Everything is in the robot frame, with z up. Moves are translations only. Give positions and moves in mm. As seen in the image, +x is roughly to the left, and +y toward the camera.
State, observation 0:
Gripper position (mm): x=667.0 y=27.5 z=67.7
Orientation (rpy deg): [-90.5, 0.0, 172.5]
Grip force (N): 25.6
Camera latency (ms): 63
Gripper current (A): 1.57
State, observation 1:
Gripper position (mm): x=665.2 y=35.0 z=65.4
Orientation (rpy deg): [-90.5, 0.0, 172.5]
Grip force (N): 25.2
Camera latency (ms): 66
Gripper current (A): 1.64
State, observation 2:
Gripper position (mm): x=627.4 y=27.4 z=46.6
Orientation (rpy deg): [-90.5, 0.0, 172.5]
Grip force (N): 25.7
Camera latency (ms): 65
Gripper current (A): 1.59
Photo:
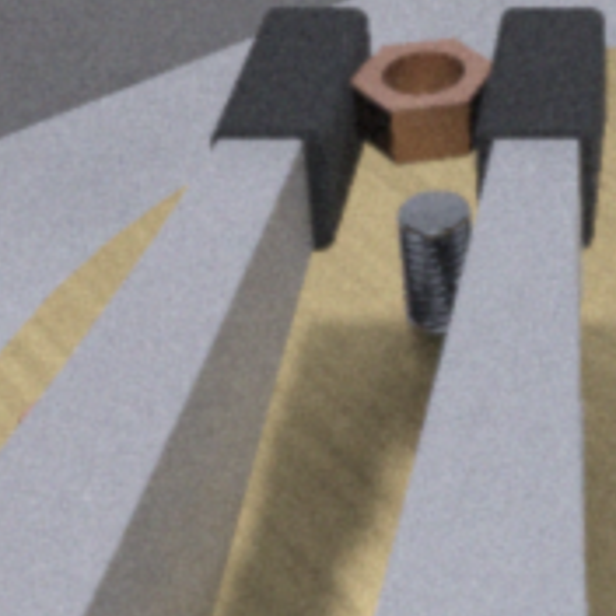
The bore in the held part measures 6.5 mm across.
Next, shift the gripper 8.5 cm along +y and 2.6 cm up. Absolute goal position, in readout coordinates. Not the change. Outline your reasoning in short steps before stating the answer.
Now at x=627.4 y=27.4 z=46.6
Move by x=0.0 y=85.0 z=26.0
x: 627.4 + 0.0 = 627.4
y: 27.4 + 85.0 = 112.4
z: 46.6 + 26.0 = 72.6
Final answer: x=627.4 y=112.4 z=72.6
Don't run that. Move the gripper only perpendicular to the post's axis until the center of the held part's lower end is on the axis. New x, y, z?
x=627.4 y=27.2 z=46.6
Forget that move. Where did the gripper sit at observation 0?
x=667.0 y=27.5 z=67.7
